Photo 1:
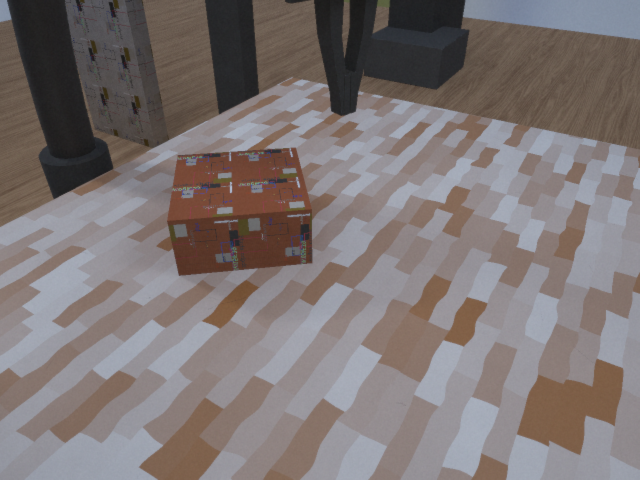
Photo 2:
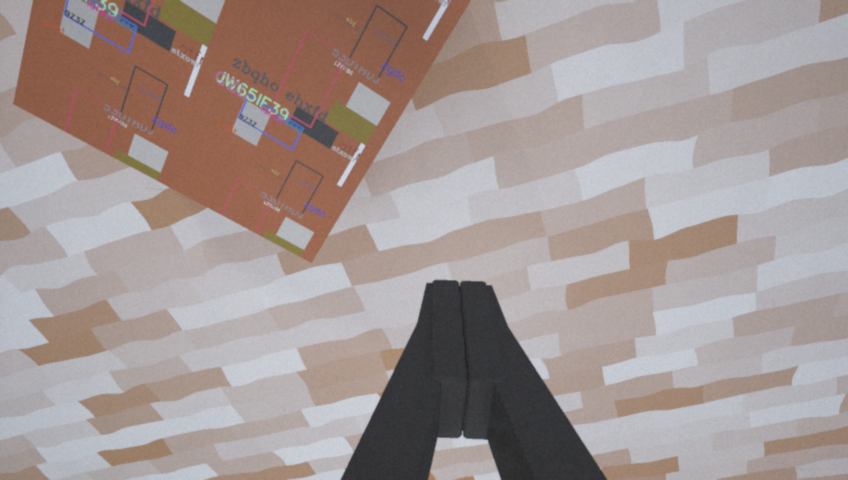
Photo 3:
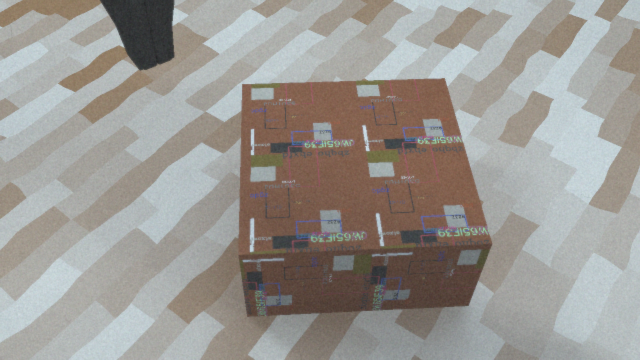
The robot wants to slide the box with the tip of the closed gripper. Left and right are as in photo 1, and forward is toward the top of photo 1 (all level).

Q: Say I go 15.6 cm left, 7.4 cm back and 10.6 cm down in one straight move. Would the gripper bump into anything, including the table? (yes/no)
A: yes
